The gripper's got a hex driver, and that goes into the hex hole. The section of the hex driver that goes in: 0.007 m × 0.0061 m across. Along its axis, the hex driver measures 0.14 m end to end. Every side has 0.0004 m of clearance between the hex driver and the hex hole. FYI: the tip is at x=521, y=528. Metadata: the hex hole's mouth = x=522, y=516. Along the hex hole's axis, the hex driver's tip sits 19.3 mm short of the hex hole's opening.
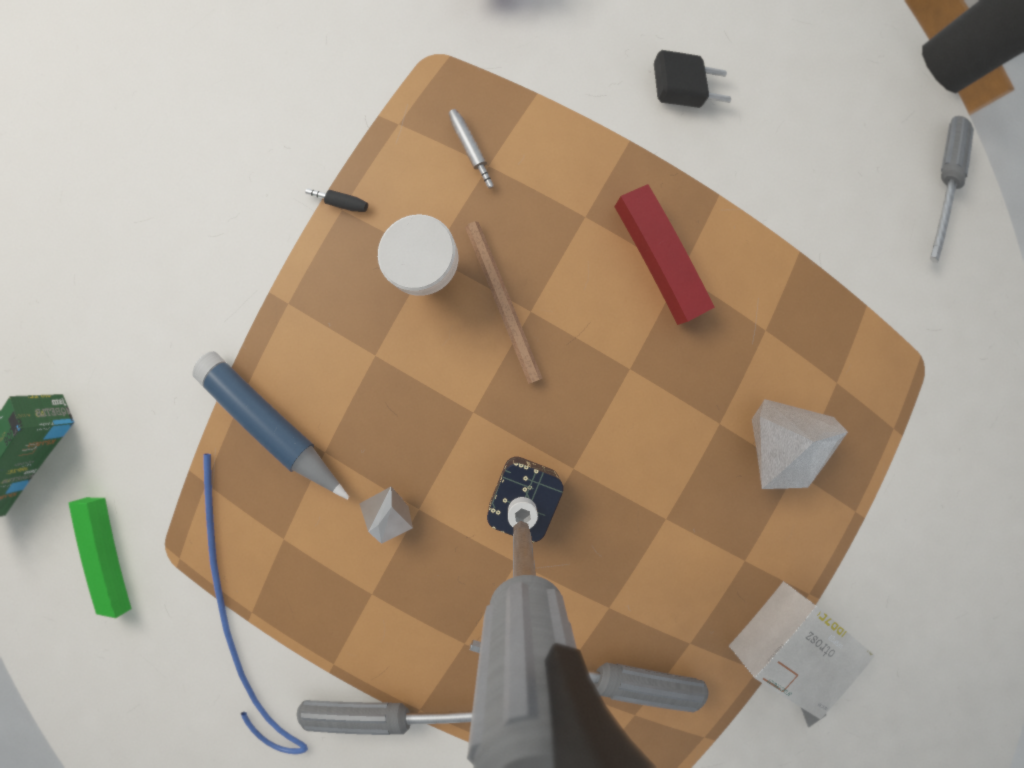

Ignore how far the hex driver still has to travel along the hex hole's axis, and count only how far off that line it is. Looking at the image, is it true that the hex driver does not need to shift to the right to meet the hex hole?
No
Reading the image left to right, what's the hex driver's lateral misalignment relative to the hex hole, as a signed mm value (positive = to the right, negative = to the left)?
-0.9 mm
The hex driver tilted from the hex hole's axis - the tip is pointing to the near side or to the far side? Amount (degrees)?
far side, 1°
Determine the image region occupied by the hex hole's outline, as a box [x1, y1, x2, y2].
[514, 508, 530, 524]
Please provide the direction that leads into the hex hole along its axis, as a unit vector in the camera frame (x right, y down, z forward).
[0.00, -0.01, 1.00]
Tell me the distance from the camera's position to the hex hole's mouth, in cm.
22.3 cm
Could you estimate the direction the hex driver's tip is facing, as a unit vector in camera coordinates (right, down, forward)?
[0.00, 0.00, 1.00]
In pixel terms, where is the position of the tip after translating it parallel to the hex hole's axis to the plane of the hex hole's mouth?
x=520, y=515
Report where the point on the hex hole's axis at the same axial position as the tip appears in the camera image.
x=523, y=529
